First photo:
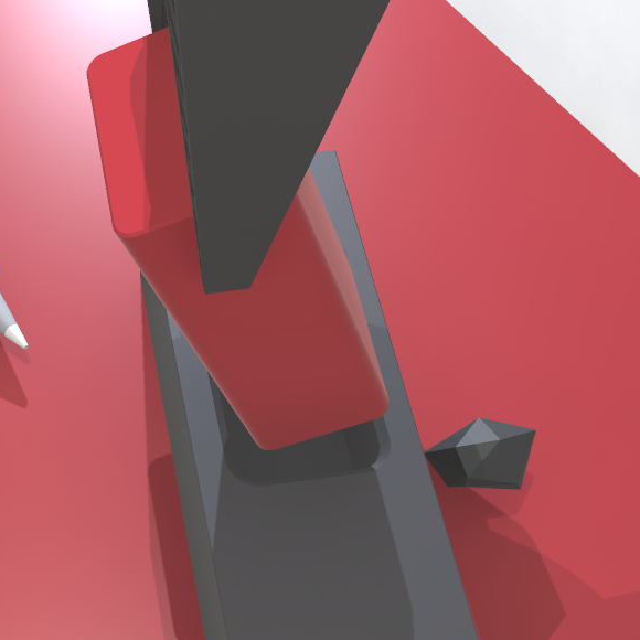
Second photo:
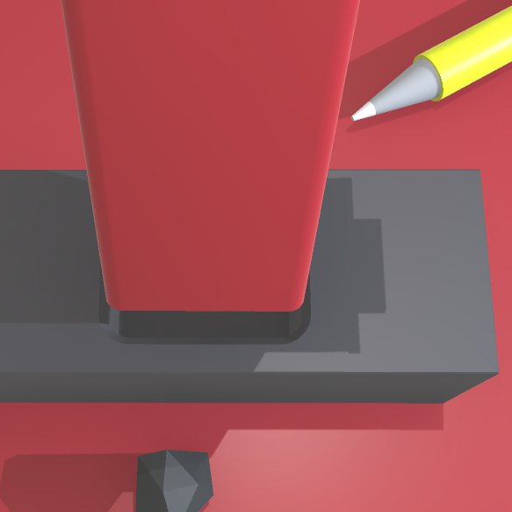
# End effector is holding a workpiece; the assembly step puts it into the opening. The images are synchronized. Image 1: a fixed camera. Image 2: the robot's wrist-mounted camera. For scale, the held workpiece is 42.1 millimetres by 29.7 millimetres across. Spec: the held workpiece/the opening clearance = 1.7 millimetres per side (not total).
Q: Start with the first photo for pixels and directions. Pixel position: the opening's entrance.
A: (291, 383)
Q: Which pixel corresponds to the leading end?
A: (304, 353)
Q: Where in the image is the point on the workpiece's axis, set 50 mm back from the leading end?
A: (238, 228)
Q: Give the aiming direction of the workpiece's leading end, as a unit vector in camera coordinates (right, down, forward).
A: [0.37, 0.45, 0.81]
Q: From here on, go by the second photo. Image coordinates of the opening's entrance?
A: (204, 268)
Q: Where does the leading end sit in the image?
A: (205, 258)
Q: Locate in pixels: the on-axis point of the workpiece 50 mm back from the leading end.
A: (208, 72)
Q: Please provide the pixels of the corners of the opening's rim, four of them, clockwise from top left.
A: (110, 203), (299, 203), (303, 335), (106, 335)
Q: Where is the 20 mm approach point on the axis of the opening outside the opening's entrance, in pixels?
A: (204, 238)
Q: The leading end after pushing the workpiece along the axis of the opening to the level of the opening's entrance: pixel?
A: (205, 274)
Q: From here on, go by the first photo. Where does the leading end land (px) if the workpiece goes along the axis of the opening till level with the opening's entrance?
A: (299, 382)
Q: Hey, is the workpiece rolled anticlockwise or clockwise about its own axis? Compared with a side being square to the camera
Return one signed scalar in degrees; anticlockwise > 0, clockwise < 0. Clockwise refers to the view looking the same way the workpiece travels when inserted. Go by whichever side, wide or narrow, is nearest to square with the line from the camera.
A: -11
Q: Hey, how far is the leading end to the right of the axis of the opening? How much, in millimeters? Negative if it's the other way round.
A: 2
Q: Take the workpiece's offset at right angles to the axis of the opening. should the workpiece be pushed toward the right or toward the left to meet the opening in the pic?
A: toward the left
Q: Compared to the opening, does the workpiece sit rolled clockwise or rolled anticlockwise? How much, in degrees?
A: 0°
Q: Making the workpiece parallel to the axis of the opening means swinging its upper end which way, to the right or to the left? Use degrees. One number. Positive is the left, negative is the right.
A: -19
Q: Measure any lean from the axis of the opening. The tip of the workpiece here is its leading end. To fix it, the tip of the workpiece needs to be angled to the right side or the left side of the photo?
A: It needs to be angled to the left side.
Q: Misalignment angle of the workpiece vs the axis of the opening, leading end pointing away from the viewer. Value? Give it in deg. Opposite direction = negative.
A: 7
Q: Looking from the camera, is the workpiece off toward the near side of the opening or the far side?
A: Far side
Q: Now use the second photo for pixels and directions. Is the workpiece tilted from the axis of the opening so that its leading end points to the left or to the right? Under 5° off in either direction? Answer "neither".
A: neither
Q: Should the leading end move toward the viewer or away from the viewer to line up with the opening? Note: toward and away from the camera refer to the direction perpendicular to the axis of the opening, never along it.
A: Away
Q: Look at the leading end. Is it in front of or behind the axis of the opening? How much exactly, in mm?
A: In front, 2 mm
